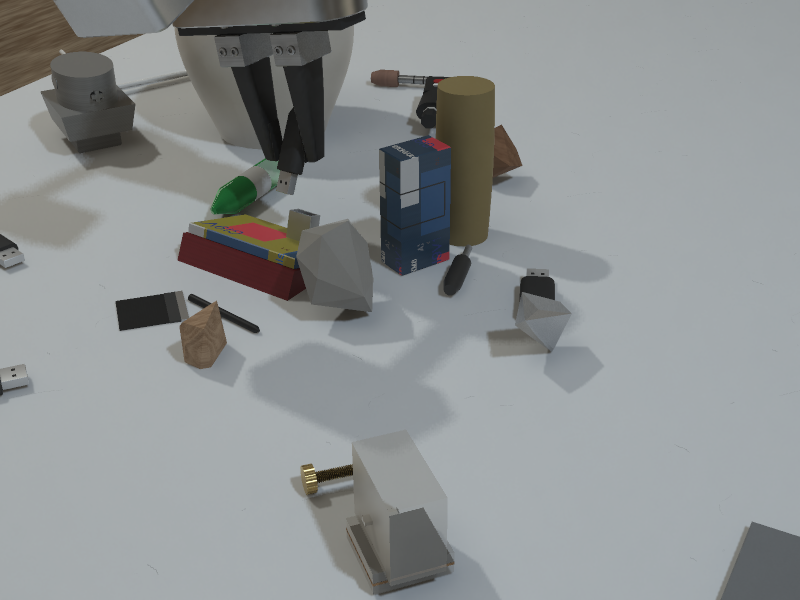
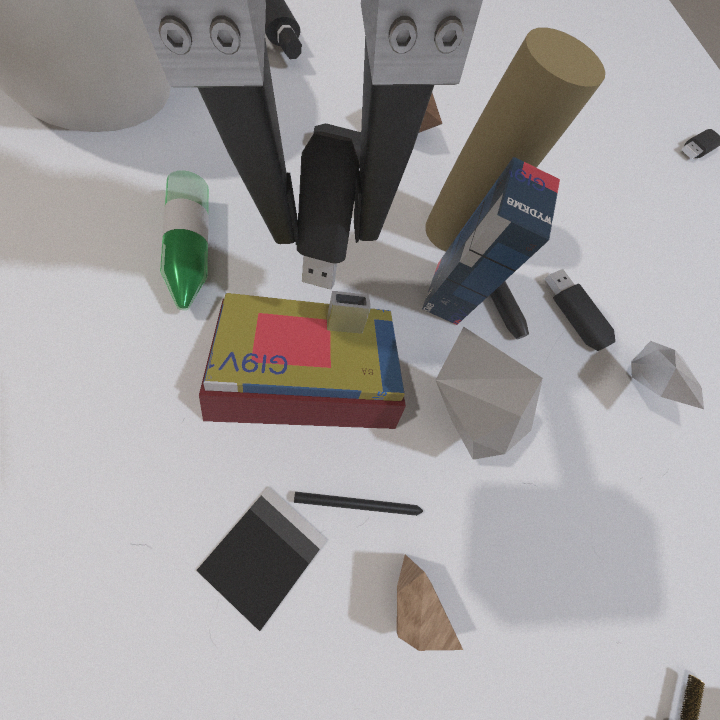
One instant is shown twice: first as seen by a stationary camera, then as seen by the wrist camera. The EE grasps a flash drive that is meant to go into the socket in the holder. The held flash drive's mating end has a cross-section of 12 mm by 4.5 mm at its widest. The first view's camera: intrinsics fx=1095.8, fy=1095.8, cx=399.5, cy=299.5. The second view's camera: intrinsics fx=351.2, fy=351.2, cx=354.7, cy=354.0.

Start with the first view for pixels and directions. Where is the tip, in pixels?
(284, 193)
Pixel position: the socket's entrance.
(304, 212)
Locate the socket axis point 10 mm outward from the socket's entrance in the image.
(307, 195)
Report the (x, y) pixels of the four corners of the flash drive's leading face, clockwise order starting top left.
(275, 190), (282, 192), (293, 195), (287, 194)
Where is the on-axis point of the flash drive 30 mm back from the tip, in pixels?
(296, 140)
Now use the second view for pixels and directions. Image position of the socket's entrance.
(351, 299)
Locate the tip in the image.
(318, 283)
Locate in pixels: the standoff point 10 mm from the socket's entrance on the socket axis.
(356, 281)
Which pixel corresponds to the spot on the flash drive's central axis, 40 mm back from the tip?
(329, 171)
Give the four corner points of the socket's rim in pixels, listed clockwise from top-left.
(336, 293), (365, 297), (366, 305), (336, 302)
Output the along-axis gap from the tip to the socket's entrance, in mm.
8 mm
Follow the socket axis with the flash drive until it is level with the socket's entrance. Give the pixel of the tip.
(315, 298)
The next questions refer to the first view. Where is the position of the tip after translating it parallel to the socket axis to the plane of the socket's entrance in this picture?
(282, 206)
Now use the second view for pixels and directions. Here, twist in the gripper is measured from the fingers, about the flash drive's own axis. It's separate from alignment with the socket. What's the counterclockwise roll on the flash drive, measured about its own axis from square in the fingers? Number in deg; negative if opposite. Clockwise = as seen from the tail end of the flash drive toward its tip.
-19
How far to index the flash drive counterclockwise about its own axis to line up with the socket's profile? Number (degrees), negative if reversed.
19
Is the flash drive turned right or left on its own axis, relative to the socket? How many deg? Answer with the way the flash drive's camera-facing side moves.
Left, 19°
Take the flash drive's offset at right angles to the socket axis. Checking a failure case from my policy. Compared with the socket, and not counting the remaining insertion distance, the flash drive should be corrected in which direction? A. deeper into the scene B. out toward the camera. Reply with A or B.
A
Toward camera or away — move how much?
4 mm away from the camera.
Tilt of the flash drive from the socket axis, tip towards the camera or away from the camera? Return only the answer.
Towards
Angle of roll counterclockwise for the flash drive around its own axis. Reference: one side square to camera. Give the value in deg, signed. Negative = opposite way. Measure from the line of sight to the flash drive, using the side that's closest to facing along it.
-16
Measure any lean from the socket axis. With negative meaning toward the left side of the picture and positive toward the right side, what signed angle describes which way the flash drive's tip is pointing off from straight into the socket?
+3°
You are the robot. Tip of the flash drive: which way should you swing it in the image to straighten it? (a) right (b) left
b
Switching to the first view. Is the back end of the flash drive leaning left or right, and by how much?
Right, 5°
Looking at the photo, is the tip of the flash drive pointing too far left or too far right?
It's pointing too far left.
